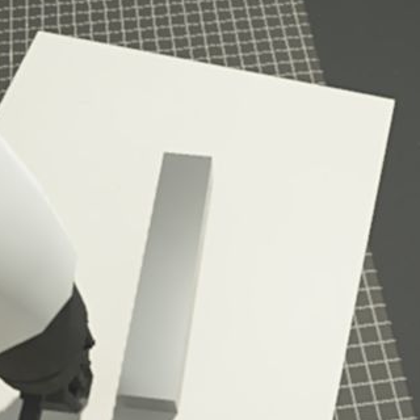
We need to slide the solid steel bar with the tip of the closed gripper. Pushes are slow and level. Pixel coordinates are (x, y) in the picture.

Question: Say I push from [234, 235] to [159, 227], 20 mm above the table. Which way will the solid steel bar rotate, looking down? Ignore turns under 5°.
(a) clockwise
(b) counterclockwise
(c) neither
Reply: b
